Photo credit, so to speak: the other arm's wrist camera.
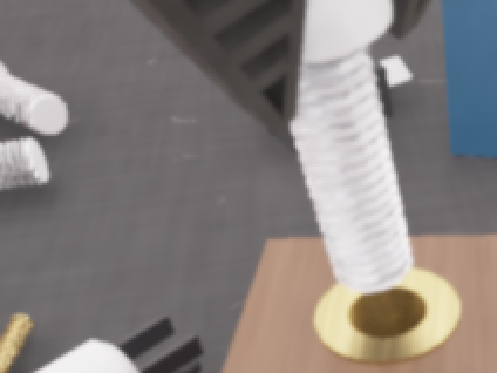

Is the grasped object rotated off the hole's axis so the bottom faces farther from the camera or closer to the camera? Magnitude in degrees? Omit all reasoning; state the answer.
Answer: 3 degrees farther

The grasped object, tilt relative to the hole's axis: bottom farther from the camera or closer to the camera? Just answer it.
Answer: farther

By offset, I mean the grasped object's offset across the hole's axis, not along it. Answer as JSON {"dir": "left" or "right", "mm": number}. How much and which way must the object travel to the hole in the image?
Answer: {"dir": "right", "mm": 1}

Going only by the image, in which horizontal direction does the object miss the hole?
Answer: Leftward

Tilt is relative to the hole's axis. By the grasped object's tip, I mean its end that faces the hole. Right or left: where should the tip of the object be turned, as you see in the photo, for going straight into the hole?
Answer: left

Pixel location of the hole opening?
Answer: [387, 311]

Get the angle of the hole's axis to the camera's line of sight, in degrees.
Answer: 51
